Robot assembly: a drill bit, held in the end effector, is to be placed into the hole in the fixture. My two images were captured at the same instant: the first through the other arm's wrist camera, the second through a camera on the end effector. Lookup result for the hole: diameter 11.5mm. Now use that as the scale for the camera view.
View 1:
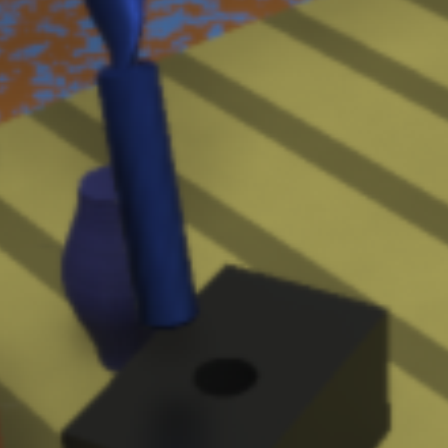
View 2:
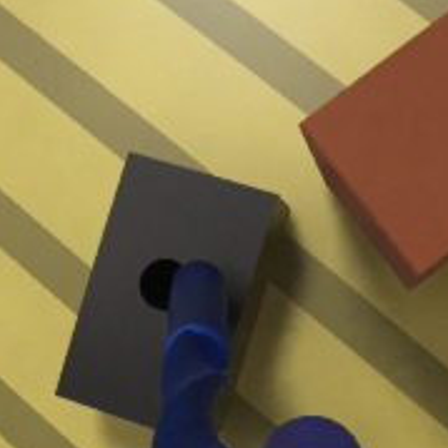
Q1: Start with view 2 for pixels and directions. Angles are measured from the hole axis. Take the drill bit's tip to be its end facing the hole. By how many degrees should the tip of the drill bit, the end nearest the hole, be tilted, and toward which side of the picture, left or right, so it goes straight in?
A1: 10° to the right
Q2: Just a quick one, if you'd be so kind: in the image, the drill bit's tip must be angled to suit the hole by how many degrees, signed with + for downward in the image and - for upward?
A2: +17°
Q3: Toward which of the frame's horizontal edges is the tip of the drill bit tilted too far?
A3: Toward the top edge
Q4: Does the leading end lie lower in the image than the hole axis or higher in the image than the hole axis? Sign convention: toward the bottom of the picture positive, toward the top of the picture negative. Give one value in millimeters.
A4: 0.4
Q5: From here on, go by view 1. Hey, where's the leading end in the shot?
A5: (169, 322)
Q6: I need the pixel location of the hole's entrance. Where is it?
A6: (225, 376)
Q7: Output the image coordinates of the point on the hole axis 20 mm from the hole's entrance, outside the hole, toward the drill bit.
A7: (218, 284)
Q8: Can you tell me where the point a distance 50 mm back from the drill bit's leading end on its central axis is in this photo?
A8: (122, 42)
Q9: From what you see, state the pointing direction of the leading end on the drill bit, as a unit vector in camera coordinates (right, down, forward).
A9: [0.15, 0.96, 0.24]
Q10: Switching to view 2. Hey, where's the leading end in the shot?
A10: (198, 284)
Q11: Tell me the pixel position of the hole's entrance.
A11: (164, 284)
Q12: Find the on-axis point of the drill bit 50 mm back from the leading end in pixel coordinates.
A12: (195, 366)
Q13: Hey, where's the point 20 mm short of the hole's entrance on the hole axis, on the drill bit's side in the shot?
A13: (142, 281)
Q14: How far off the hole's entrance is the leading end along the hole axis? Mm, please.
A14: 10.6 mm
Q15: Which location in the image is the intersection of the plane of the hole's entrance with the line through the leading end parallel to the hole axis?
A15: (207, 286)
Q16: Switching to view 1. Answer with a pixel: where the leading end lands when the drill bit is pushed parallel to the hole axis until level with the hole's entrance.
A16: (174, 370)
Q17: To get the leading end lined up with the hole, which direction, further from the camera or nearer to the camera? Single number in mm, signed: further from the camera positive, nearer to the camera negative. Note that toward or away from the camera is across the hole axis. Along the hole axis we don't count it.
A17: -3.0
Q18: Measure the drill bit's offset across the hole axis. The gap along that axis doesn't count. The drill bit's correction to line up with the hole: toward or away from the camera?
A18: Toward
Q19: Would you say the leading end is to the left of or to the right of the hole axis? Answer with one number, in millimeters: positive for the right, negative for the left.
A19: -9.0
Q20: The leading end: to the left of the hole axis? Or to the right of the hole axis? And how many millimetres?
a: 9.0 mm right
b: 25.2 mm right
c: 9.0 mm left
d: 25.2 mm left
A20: c
